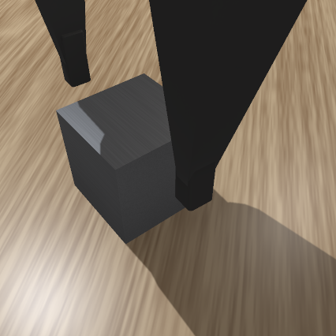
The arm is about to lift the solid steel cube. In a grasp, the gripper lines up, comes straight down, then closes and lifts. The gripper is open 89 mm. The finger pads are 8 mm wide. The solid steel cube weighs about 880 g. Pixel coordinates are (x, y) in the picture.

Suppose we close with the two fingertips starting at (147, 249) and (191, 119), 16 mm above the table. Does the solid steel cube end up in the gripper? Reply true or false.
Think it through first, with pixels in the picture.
Way in: clear.
The fingers overlap it by 32 mm from their tips.
They meet a corner or a slope.
That's too steep for friction to hold.
Answer: false
